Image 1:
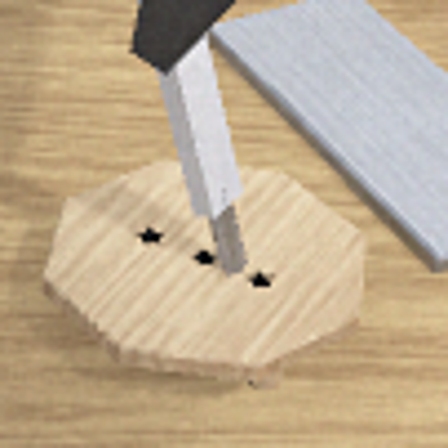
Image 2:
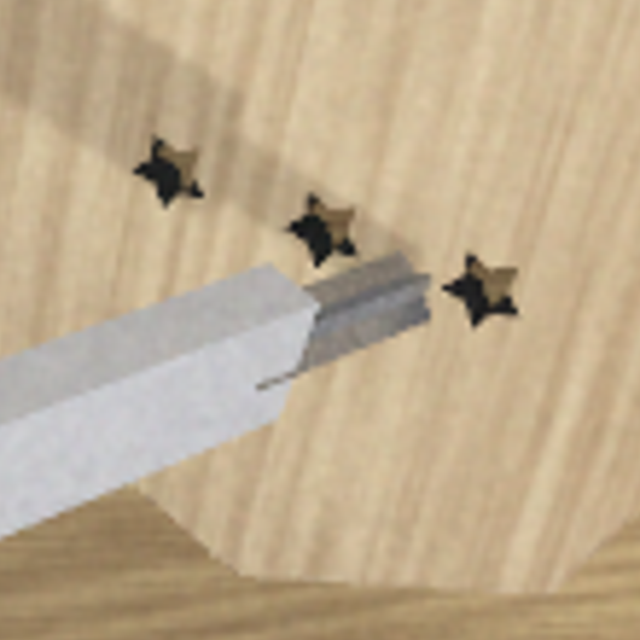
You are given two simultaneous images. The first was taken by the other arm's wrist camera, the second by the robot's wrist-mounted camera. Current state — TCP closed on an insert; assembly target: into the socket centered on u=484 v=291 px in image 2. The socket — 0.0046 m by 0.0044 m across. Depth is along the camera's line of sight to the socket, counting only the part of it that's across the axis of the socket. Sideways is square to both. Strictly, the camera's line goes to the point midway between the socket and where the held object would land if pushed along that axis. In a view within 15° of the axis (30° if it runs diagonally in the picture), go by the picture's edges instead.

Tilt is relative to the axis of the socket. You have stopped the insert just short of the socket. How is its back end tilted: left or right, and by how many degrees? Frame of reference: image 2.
Left, 20°
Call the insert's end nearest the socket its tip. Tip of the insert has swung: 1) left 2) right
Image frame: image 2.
2
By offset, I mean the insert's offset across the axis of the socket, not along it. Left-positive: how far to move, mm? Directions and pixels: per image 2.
-3 mm
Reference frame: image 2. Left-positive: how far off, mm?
3 mm
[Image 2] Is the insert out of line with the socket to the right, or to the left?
left
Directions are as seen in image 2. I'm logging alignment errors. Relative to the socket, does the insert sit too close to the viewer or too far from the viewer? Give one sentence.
It sits too far from the viewer.
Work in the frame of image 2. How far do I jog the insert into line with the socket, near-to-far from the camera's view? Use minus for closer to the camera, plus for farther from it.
-2 mm
